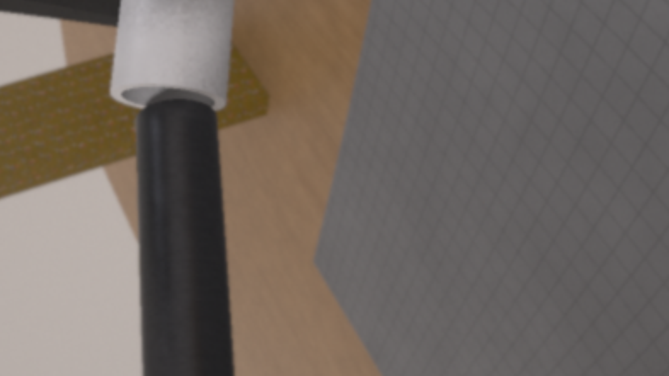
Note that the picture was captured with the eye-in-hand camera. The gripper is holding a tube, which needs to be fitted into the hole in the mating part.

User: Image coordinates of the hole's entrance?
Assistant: (168, 99)
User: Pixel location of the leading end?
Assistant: (176, 119)
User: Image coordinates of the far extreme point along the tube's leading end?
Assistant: (175, 137)
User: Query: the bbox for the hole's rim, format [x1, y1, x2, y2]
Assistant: [121, 86, 215, 110]
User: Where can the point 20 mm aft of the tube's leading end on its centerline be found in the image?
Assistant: (183, 259)
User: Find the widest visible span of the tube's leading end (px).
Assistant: 82
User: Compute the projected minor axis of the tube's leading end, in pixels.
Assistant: 39
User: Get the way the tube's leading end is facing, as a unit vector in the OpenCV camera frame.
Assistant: [-0.04, -0.91, 0.42]
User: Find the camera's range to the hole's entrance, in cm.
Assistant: 10.6 cm
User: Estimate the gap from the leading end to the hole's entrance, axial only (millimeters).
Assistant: 2.4
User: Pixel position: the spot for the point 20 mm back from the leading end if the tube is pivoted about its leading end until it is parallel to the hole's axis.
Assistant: (162, 266)
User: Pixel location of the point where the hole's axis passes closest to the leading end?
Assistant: (166, 116)
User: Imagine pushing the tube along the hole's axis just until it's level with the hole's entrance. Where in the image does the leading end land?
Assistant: (178, 102)
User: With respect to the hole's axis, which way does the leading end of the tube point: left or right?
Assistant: left
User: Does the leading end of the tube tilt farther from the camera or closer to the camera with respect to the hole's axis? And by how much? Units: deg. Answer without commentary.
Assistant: 17° farther
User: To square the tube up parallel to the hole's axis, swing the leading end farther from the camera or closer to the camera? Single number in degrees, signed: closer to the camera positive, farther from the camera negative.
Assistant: 17
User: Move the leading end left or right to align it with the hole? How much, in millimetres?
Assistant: 1.4 mm left
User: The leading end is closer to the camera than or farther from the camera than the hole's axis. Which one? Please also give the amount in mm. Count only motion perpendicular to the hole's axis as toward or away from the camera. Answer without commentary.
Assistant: 1.2 mm farther
